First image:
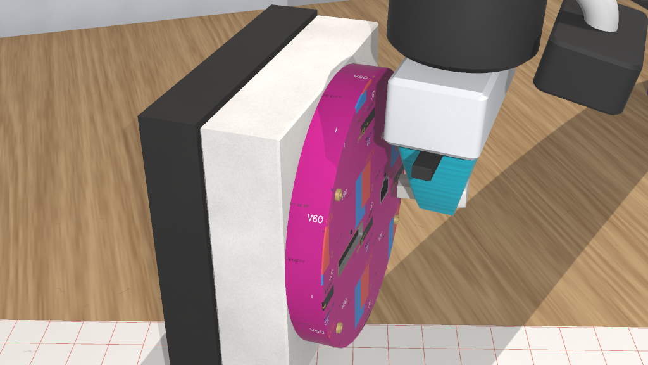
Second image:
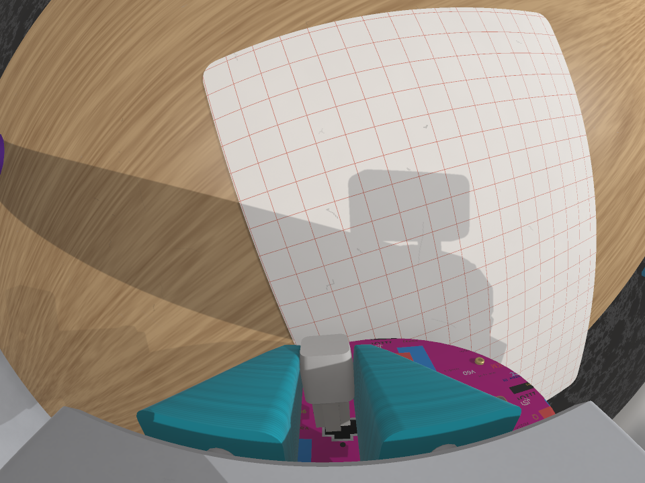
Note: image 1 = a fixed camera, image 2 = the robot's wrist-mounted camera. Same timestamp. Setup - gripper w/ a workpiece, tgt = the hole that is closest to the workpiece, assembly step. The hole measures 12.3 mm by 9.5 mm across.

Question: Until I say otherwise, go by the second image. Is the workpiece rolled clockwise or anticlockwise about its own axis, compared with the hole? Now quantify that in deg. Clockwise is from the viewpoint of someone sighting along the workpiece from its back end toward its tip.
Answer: 0 degrees
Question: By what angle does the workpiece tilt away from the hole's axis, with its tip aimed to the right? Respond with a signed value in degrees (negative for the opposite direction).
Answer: 5
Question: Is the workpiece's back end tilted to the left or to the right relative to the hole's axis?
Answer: left
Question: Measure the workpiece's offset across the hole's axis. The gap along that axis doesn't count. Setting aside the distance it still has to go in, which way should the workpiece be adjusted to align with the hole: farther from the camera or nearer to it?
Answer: Farther
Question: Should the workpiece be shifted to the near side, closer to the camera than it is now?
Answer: No
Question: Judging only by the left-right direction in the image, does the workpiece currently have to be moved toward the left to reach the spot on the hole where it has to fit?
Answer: No
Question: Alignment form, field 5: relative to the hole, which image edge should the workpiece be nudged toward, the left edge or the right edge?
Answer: Right edge
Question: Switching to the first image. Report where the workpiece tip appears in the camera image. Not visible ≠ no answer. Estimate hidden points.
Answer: [398, 185]
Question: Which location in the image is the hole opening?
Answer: [384, 189]
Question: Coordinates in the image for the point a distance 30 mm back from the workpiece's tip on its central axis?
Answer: [459, 192]
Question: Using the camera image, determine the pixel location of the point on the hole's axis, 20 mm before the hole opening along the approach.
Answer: [423, 196]
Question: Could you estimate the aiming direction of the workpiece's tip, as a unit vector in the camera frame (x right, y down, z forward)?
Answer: [-0.97, -0.11, 0.22]
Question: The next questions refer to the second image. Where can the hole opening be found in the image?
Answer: [341, 427]
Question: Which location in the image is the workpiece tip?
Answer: [333, 420]
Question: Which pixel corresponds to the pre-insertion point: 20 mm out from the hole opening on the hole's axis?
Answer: [343, 390]
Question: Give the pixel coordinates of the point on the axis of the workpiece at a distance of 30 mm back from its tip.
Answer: [325, 355]
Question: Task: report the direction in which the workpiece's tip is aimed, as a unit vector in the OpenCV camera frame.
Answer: [0.09, 0.97, 0.23]
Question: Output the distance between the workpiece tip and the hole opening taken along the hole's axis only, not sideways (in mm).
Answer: 7 mm
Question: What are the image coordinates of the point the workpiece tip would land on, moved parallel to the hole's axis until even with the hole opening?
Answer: [332, 430]
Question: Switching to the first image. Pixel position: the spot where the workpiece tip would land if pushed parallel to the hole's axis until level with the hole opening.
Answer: [386, 183]
